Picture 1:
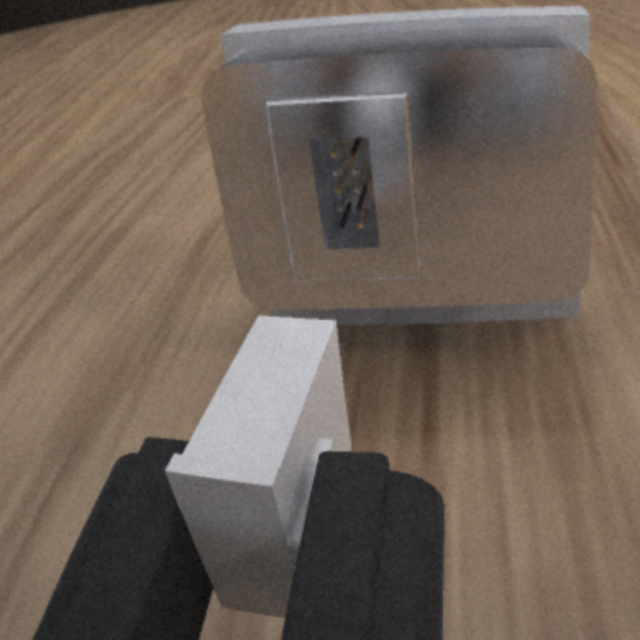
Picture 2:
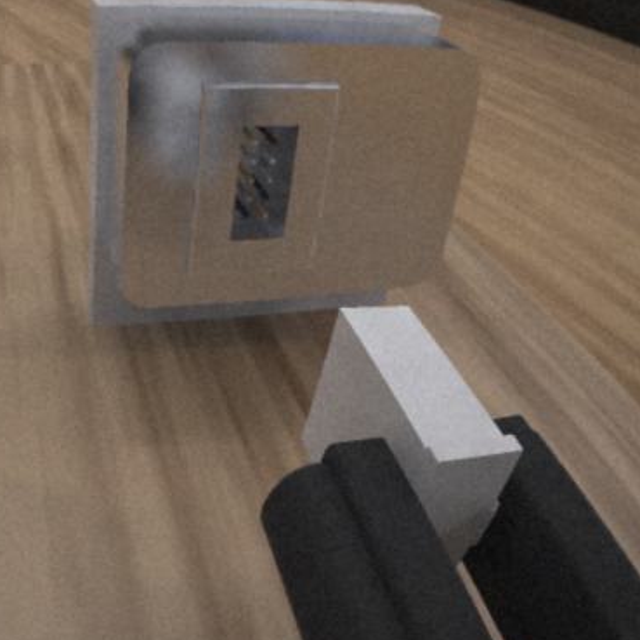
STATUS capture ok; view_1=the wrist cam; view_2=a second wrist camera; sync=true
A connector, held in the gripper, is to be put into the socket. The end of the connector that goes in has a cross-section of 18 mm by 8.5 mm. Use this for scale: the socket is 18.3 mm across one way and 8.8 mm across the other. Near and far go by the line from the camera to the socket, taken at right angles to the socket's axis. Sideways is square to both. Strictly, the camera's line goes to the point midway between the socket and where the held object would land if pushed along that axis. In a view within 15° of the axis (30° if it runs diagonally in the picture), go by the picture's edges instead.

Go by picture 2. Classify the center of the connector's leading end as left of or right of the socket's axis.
left
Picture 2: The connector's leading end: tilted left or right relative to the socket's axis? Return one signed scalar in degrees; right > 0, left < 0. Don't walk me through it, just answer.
1
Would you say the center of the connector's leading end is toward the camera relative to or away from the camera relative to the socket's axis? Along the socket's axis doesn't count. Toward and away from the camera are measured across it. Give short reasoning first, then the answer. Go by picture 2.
Picture 2: leading end at (353, 373), socket at (264, 184)
Picture 1: leading end at (307, 384), socket at (345, 195)
Let g be the gap along the axis, d the offset away from picture 2's camera, and s the offset to the right in picture 2
s ≈ -4.4 mm
In picture 2 it looks 23.2 mm out along the axis: 0.54 g + 0.84 d + 0.03 s = 23.2
In picture 1 it looks 3.0 mm across the axis (right is positive): 0.9 d + 0.44 s = 3.0
Solving: g = 34.7 mm, d = 5.5 mm
Answer: away
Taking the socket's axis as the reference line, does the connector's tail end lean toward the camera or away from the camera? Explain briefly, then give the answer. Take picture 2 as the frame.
If it were straight, the connector would be seen about 49° from end-on
It's seen about 45° from end-on
Its tail end leans 49 - 45 = 4° toward the camera, so its leading end points away from the camera
Answer: toward
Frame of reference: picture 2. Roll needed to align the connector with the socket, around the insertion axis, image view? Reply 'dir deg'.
ccw 3
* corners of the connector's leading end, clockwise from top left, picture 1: (259, 314), (336, 319), (352, 445), (283, 439)
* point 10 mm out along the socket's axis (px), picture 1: (334, 225)
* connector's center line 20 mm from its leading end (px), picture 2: (422, 501)
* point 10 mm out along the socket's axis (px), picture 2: (288, 216)
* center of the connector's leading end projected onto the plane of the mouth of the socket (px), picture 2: (258, 226)
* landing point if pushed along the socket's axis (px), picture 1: (350, 236)
